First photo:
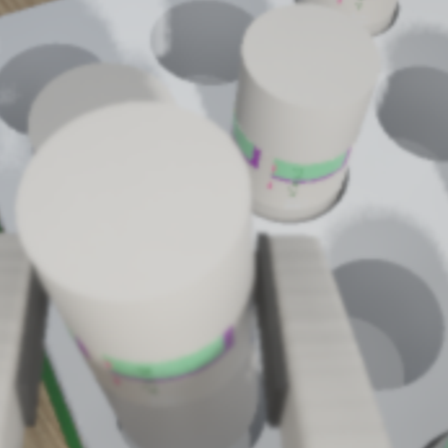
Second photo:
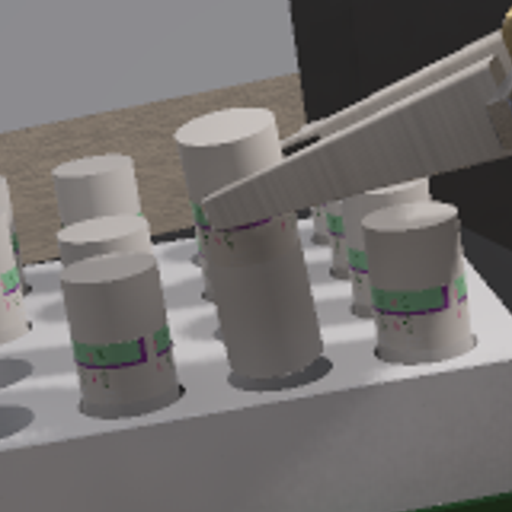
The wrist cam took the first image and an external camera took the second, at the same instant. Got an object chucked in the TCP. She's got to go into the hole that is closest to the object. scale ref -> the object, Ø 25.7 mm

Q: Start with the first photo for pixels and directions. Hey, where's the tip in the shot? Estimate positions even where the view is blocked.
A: (186, 396)
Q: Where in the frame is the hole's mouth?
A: (191, 402)
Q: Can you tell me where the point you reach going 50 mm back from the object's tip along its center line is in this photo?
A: (151, 269)
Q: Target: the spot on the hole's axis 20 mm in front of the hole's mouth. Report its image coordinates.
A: (196, 367)
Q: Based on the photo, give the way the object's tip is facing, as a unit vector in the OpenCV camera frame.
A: [0.12, 0.61, 0.78]
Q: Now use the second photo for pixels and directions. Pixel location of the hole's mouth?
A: (280, 372)
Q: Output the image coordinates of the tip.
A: (277, 358)
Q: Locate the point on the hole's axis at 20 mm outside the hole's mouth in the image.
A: (269, 302)
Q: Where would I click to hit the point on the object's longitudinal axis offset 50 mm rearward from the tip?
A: (238, 188)
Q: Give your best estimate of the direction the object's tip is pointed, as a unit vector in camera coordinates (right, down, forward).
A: [0.18, 0.89, 0.42]
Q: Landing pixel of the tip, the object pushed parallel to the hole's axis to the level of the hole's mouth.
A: (279, 373)
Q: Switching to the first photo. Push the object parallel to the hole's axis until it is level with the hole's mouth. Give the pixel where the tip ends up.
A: (185, 403)
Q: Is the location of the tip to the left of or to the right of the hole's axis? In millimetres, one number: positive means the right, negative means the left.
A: -1
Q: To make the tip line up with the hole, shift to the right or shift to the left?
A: Right
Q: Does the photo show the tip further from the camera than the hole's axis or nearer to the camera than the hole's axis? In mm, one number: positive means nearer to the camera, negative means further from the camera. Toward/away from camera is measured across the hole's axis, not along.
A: 0
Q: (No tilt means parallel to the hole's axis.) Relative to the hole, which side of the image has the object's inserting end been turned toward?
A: Right
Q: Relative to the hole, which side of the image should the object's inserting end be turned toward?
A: Left
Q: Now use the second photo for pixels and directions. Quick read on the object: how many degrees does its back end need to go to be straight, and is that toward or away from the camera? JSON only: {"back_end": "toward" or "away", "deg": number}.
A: {"back_end": "away", "deg": 6}
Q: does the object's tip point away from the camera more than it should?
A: yes
